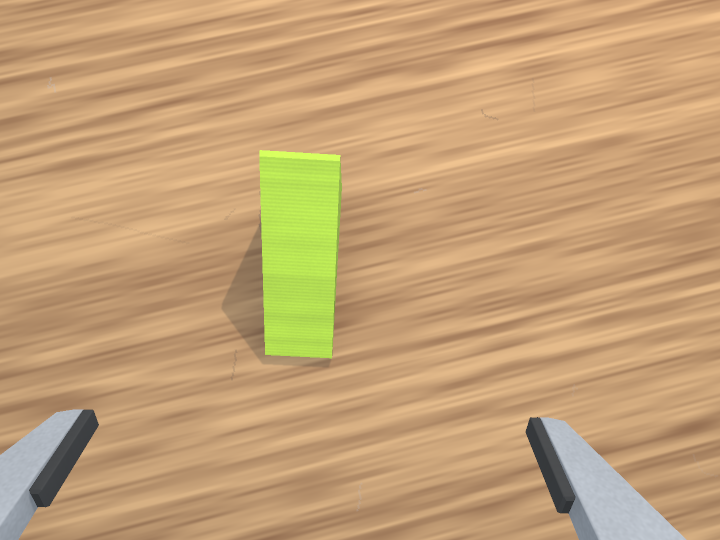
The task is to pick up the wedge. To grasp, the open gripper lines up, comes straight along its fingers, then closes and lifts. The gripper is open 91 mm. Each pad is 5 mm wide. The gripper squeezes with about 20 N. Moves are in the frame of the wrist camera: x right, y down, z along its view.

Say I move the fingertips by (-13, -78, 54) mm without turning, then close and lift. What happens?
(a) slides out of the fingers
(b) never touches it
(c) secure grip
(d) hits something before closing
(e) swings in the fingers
b

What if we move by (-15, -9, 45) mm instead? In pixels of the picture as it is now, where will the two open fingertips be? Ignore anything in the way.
(134, 339) and (426, 345)

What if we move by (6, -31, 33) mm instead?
(186, 268) and (506, 276)

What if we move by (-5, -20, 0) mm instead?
(74, 322) and (504, 332)

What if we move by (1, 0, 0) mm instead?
(103, 416) and (532, 423)

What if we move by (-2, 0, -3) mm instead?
(79, 421) and (524, 429)
